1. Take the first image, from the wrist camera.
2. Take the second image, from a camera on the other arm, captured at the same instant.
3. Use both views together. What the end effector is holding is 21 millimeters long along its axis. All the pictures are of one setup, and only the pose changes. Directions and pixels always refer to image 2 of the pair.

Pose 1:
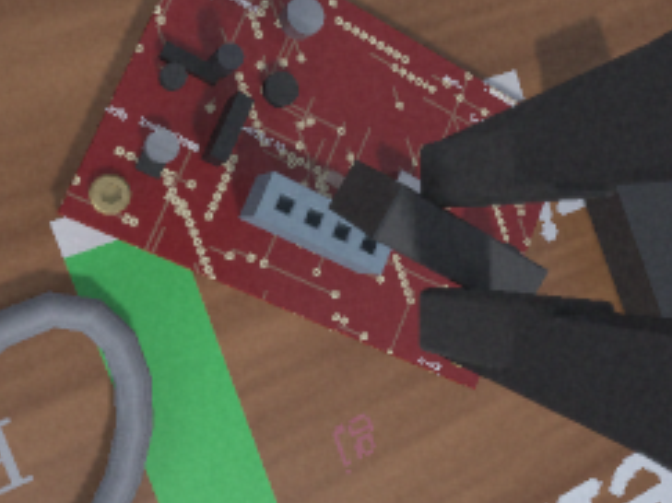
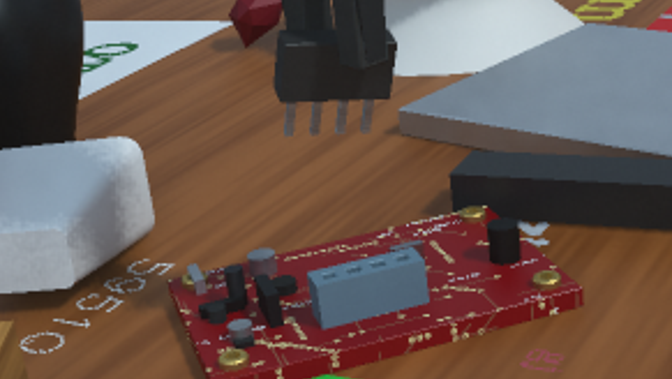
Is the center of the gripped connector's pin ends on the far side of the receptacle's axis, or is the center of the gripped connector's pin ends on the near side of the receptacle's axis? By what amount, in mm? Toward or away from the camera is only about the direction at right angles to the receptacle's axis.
0.9 mm to the near side

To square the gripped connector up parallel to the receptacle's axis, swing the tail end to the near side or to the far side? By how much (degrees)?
12 deg to the far side

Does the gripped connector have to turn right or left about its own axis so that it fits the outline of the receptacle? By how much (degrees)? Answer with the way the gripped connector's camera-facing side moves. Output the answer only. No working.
2 deg right

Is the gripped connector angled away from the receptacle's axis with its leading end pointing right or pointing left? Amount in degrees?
12 deg left
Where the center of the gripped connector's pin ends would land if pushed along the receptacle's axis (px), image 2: x=346, y=270
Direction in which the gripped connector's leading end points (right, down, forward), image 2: [-0.15, 0.84, 0.53]
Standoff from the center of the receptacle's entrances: 29.2 mm

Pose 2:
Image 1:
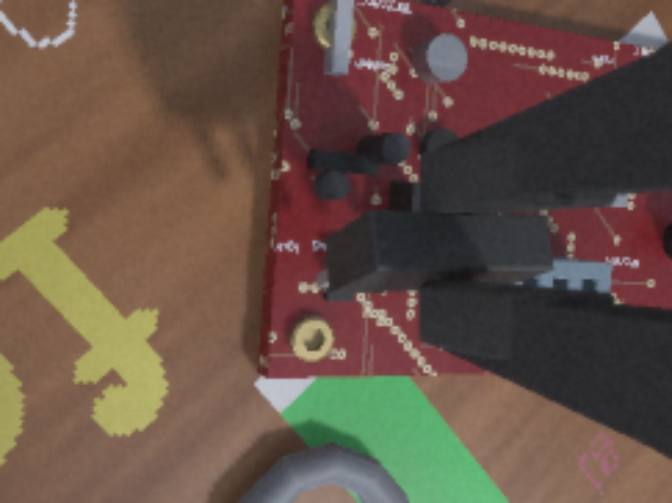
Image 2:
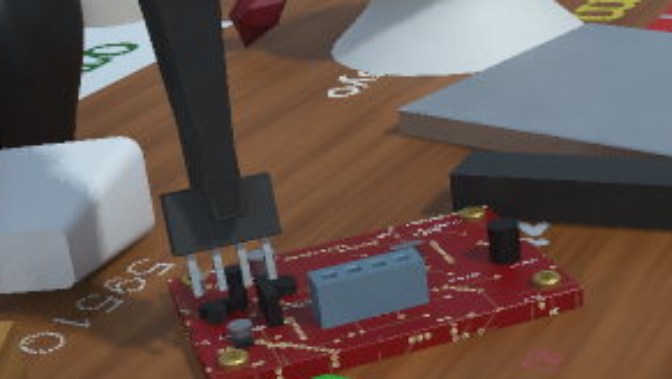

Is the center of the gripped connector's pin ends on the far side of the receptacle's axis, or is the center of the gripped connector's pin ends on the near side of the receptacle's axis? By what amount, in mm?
4.9 mm to the near side

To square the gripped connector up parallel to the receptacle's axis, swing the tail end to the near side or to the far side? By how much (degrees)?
17 deg to the near side

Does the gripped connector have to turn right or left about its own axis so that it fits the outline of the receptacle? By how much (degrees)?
2 deg left

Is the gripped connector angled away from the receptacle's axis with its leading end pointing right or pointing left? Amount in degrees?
3 deg right
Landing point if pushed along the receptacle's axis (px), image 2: x=237, y=296
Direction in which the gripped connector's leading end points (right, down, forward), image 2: [0.19, 0.98, 0.09]
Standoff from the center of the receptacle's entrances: 2.0 mm

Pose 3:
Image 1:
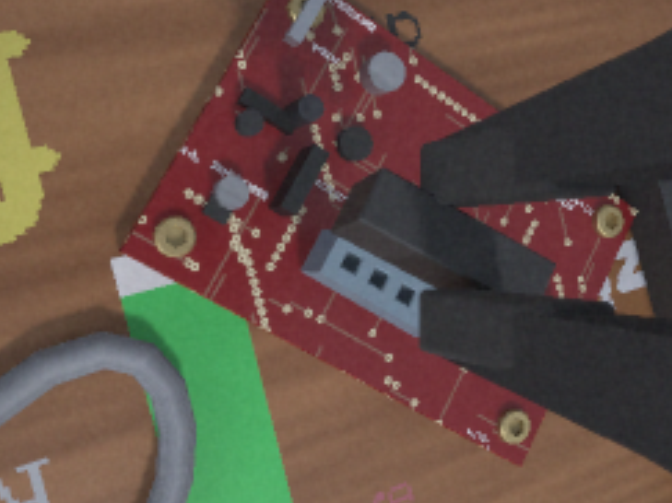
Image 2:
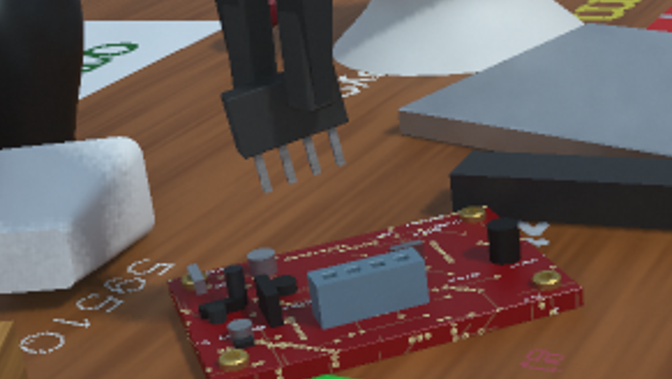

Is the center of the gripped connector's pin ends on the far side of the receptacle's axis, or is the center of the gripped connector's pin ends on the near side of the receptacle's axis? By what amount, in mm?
2.4 mm to the near side

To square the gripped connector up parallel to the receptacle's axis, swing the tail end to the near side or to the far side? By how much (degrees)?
0 deg

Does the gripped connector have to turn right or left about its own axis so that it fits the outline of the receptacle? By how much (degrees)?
2 deg left

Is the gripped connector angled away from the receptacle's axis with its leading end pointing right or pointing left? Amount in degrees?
7 deg right
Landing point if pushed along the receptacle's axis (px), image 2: x=319, y=277
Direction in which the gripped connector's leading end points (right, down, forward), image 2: [0.22, 0.89, 0.39]
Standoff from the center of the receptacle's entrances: 21.4 mm

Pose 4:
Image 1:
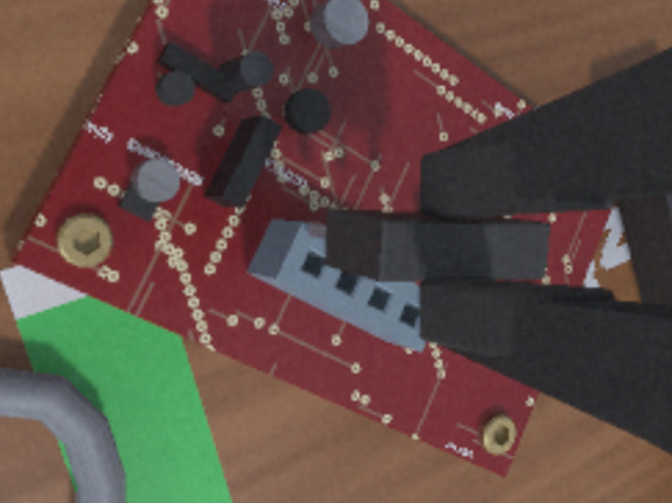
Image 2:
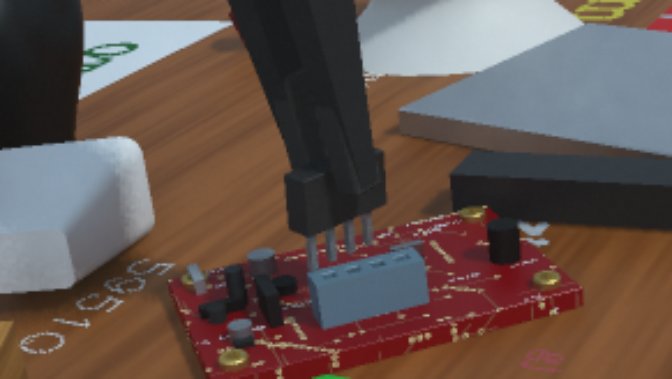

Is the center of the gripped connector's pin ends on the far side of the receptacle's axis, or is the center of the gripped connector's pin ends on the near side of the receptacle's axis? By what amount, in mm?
5.8 mm to the far side

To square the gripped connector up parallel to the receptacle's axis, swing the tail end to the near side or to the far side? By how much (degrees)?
2 deg to the far side

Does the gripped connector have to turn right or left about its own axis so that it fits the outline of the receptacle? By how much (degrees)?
25 deg left

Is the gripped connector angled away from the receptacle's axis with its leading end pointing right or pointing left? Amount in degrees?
4 deg left
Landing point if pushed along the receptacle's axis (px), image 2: x=341, y=257
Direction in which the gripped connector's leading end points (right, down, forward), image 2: [0.02, 0.92, 0.40]
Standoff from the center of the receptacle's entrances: 0.4 mm

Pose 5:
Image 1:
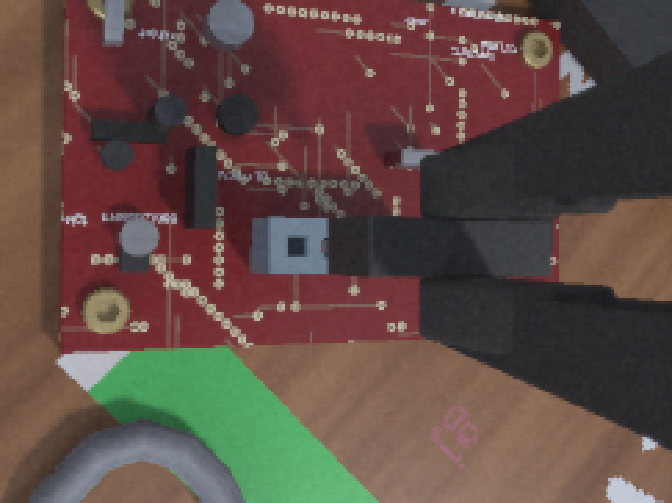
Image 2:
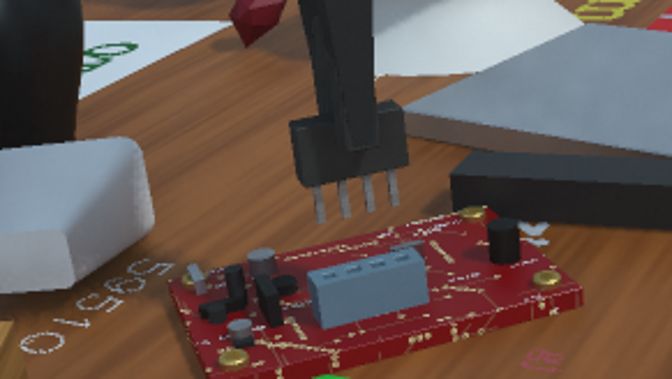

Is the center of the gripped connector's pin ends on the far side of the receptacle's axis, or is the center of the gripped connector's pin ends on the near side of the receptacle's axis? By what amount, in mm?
0.0 mm

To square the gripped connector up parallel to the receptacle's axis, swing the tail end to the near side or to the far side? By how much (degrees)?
0 deg

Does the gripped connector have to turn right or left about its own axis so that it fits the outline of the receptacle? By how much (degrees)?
0 deg

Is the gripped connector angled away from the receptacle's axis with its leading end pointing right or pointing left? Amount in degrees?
0 deg
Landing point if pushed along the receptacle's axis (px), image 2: x=365, y=266
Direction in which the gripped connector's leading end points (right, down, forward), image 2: [0.09, 0.92, 0.38]
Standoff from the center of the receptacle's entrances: 11.5 mm

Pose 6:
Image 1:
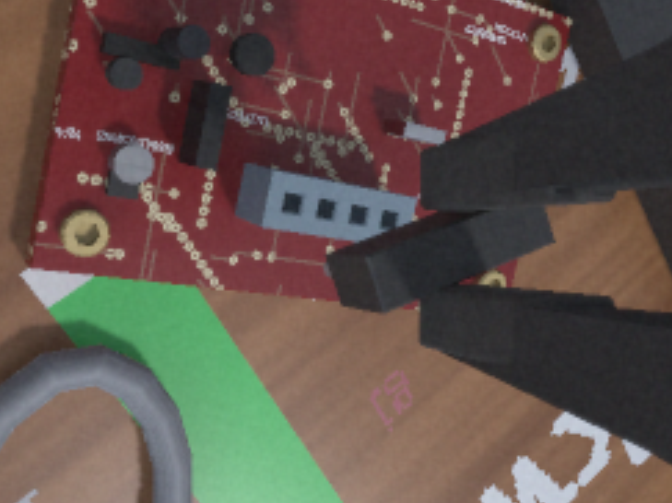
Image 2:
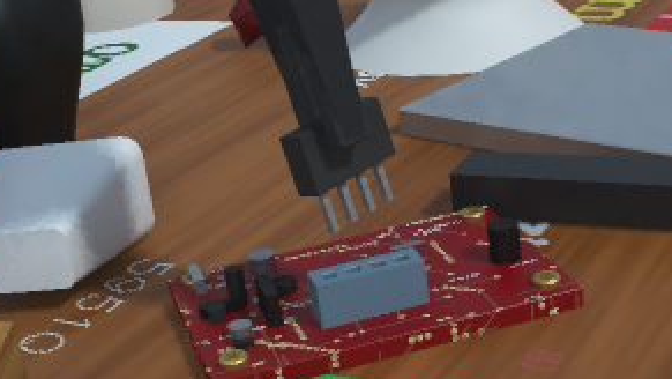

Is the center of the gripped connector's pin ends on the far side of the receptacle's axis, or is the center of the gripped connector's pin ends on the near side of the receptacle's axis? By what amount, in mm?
2.6 mm to the near side

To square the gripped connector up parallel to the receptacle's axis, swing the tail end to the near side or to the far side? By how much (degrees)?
7 deg to the near side

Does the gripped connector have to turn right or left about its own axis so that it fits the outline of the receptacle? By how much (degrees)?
28 deg left

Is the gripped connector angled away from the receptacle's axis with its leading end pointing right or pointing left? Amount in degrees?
11 deg right
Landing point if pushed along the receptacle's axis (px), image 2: x=369, y=271
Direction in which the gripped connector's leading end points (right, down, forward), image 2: [0.29, 0.92, 0.28]
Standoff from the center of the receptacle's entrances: 12.1 mm
